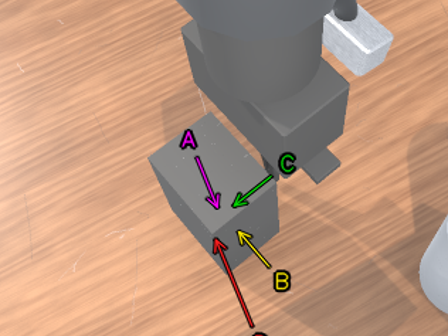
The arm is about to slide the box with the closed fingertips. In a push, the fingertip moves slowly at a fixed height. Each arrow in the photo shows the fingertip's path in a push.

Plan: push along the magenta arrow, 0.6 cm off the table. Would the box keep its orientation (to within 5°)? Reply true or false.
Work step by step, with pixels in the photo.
The push goes from (196, 157) to (217, 207).
In the photo, it goes mostly down.
The center of mass is at (219, 197). Projected to the push's height, it's at (224, 217).
The push's line passes through the center of mass.
Pushing down, through the center of mass, slides it with almost no turn.
Answer: true
